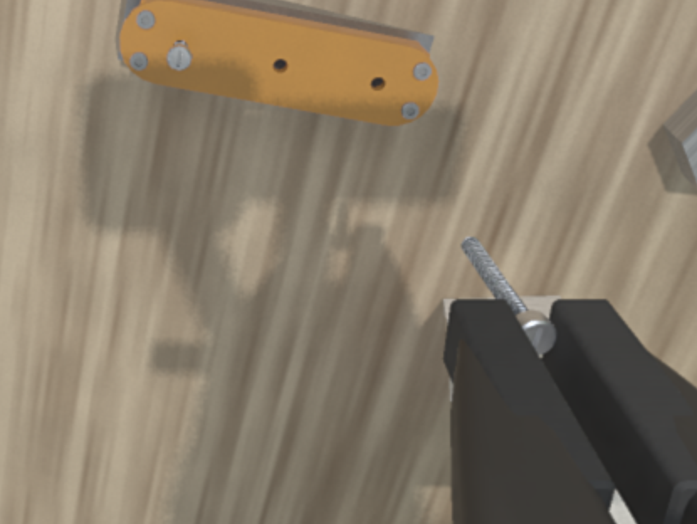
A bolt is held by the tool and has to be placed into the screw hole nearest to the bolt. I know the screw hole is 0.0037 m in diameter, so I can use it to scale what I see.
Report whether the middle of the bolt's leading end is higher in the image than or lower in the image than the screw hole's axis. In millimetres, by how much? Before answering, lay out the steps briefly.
Leading end at (469, 243), screw hole at (378, 83)
Gap along the axis ≈ 72.4 mm
Pushed straight in, it lands at (376, 91)
Its miss has a component of 7.7 px toward the bottom of the picture
Scale that way ≈ 3.86 px/mm
Offset = 7.7 / 3.86 = 2.0 mm
Answer: Lower, 2.0 mm

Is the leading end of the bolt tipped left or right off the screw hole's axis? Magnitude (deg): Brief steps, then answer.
Leading end at (469, 243)
20 mm back along its center line: (522, 319)
If it were straight, that would be at (516, 320)
The difference has a component of 6.1 px right
At about 7.32 px/mm, that's 6.1 / 7.32 = 0.8 mm
Its back end leans asin(0.8 / 20) = 2° that way, so its leading end points left
Answer: Left, 2 degrees

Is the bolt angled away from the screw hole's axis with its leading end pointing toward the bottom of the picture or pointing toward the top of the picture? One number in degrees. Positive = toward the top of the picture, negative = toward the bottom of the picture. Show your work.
Leading end at (469, 243)
20 mm back along its center line: (522, 319)
If it were straight, that would be at (516, 320)
The difference has a component of 0.3 px toward the top of the picture
At about 6.24 px/mm, that's 0.3 / 6.24 = 0.0 mm
Its back end leans asin(0.0 / 20) = 0° that way
Answer: 0

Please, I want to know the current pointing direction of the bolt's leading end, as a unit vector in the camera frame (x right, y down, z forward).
[-0.06, -0.37, 0.93]

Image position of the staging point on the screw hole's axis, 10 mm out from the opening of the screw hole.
(386, 97)

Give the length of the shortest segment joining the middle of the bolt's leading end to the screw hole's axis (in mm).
2.0 mm
